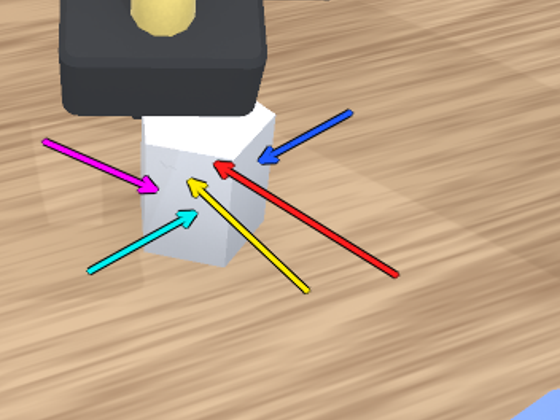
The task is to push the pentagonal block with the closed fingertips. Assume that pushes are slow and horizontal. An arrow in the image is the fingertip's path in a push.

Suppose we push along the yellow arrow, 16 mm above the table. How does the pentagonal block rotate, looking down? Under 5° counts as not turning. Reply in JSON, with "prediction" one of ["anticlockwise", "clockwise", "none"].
{"prediction": "clockwise"}
